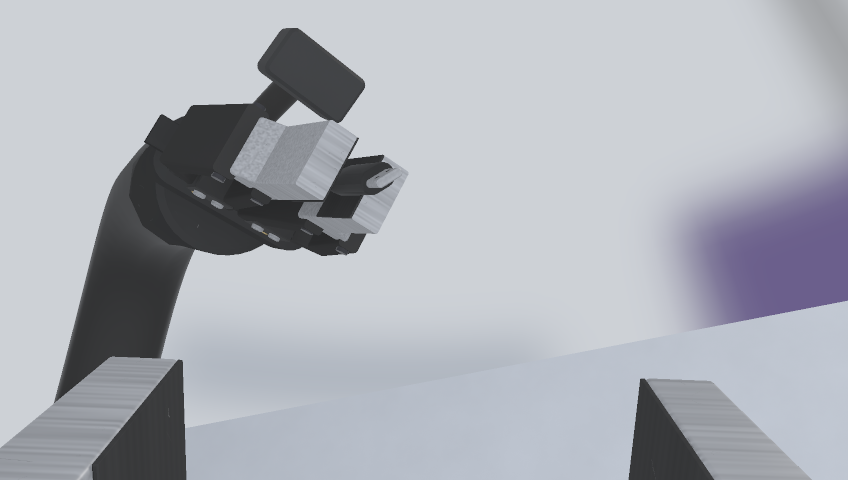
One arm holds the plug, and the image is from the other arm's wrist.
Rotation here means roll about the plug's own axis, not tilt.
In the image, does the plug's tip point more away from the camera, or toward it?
Toward
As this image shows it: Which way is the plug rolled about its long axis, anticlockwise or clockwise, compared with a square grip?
Clockwise
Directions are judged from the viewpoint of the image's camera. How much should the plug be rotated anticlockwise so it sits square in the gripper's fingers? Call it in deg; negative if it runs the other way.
30
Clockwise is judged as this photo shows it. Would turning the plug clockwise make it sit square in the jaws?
No
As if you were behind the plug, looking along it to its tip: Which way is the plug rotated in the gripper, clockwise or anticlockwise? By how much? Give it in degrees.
30° anticlockwise
